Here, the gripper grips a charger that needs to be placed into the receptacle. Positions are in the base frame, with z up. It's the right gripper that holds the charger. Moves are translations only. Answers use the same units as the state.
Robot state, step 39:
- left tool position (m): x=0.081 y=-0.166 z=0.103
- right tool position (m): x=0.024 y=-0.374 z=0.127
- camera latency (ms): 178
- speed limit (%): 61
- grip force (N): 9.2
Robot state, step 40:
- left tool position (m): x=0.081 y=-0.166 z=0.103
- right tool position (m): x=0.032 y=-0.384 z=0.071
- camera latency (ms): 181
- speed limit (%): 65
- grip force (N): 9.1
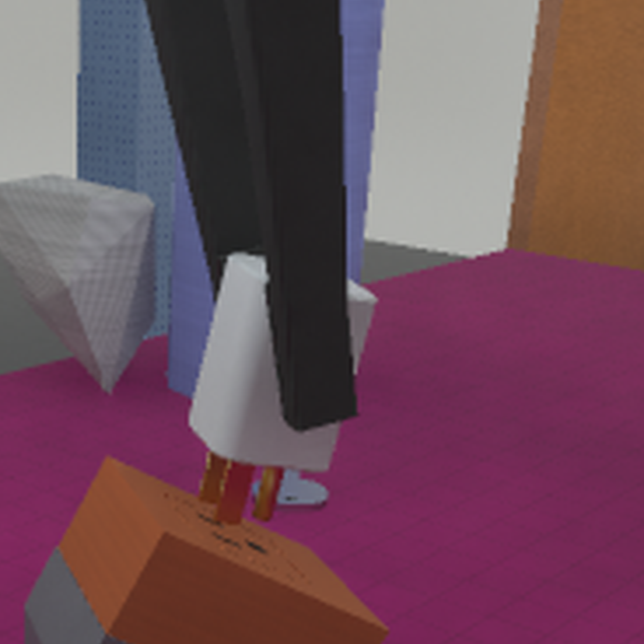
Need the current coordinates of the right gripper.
x=0.032 y=-0.384 z=0.071
